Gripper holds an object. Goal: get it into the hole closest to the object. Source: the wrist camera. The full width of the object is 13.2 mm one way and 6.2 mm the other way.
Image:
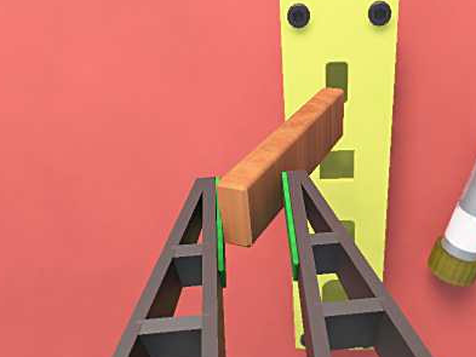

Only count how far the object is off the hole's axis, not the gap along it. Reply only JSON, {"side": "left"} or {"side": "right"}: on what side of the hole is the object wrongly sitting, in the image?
{"side": "left"}
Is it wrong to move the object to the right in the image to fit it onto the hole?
No
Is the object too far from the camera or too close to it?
Too close to the camera, by 3.0 mm.
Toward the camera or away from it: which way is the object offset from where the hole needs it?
Toward
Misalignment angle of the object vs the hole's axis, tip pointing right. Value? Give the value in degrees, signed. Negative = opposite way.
+19
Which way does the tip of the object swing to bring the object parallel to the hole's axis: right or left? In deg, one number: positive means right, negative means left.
-19
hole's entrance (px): (337,84)
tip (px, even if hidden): (333,111)
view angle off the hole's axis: 17°
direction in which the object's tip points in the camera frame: [0.38, -0.48, 0.79]
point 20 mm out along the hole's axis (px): (337,106)
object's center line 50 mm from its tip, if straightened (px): (334,206)
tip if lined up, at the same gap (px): (338,122)
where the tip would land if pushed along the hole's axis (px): (332,75)
